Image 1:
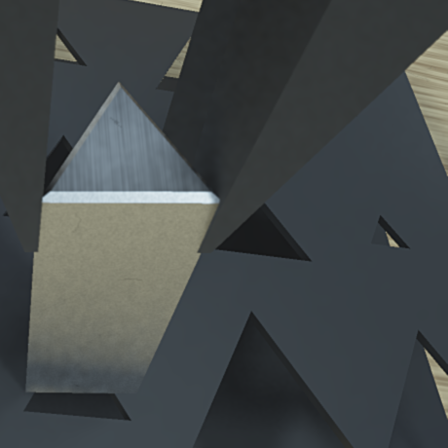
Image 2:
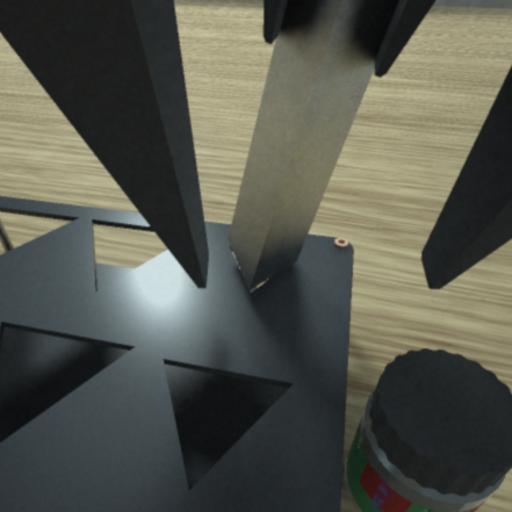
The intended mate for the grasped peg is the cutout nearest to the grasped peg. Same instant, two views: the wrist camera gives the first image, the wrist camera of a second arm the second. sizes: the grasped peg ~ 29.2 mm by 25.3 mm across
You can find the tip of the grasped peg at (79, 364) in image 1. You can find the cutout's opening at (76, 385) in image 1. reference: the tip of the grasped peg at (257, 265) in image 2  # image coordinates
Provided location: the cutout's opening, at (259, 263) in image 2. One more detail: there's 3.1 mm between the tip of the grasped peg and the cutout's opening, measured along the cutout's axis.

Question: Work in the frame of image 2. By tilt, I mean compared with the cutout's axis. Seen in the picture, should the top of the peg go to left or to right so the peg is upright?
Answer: left
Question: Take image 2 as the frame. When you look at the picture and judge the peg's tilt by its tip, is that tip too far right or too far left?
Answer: The tip is too far left.
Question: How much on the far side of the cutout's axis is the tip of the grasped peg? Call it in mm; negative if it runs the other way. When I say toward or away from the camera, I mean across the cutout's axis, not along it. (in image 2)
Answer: -4.7
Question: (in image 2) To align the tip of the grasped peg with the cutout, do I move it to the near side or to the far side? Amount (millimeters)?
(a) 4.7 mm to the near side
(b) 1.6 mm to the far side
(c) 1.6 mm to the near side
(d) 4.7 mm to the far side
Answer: d
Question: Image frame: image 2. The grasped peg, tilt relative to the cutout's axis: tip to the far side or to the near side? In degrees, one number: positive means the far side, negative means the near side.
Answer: 0
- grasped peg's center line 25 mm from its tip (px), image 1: (87, 327)
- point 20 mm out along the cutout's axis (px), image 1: (100, 356)
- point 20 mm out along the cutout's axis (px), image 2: (260, 221)
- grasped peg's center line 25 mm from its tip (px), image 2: (274, 211)
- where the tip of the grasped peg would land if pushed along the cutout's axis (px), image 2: (257, 271)
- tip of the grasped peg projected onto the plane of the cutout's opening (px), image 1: (75, 368)
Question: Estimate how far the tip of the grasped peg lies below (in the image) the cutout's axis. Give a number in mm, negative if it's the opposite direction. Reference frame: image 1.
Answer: -4.8
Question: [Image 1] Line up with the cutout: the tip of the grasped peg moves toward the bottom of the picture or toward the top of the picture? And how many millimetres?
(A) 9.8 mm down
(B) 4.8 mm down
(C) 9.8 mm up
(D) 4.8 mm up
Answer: B
